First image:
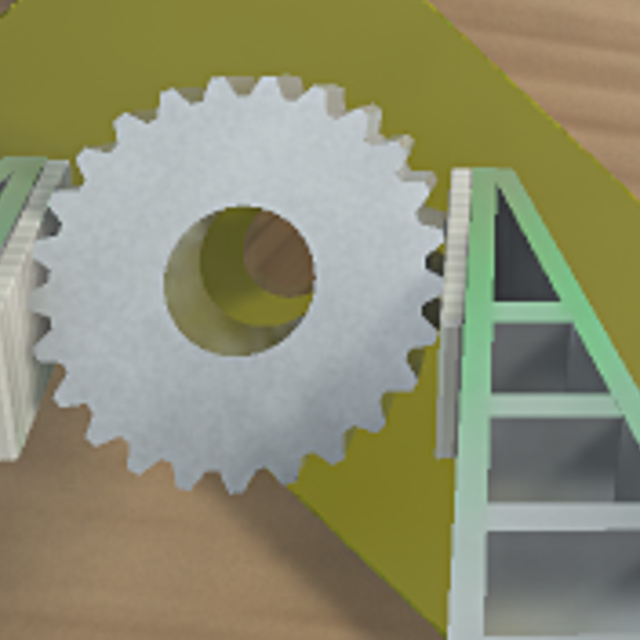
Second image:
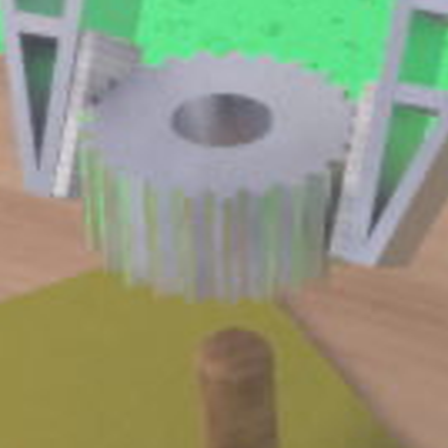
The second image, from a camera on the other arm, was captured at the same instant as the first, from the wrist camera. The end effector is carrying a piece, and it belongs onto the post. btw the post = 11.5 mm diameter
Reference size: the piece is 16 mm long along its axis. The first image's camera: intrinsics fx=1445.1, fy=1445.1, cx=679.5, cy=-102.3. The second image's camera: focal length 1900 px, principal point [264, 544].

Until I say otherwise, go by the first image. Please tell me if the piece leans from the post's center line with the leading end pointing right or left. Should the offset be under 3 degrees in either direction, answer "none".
none

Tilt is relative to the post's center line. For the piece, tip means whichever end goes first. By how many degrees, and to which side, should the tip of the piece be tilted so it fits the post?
2° to the left

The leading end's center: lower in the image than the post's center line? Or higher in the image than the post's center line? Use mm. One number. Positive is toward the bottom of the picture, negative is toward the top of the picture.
-0.2

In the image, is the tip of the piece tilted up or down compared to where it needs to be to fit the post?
up

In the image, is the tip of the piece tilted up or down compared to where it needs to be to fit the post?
up
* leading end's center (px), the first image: [267, 258]
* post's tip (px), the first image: [291, 248]
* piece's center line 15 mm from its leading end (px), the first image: [242, 279]
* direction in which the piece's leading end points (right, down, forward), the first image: [-0.12, 0.12, 0.99]
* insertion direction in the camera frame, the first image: [-0.15, 0.18, 0.97]
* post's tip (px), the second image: [233, 346]
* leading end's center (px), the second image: [223, 224]
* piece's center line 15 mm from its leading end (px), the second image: [222, 127]
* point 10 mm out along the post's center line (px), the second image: [228, 291]
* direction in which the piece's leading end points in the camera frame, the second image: [0.00, 0.74, 0.68]
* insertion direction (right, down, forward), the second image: [0.05, 0.70, 0.71]
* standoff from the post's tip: 21.6 mm
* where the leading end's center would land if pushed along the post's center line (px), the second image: [233, 347]
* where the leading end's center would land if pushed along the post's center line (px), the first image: [290, 246]
